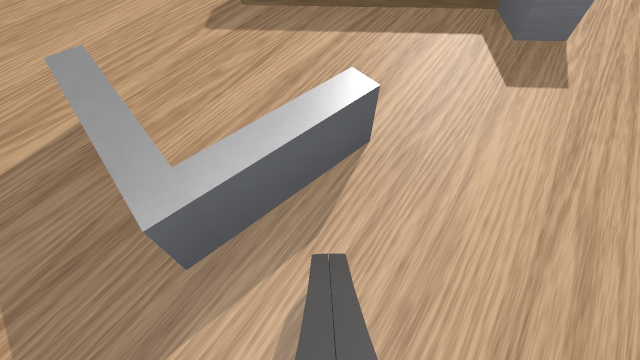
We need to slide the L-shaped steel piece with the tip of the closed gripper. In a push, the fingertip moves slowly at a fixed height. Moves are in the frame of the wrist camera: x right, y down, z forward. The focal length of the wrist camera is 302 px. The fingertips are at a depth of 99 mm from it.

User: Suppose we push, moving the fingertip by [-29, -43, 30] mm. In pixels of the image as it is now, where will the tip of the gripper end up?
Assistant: [259, 142]

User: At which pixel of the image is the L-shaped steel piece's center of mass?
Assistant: [196, 147]

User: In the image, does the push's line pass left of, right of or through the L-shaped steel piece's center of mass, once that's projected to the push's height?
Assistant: Right of it

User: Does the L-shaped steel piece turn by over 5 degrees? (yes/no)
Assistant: yes

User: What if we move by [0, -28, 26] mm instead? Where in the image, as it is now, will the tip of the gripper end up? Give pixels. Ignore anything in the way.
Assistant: [326, 177]

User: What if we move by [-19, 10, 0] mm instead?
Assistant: [270, 293]
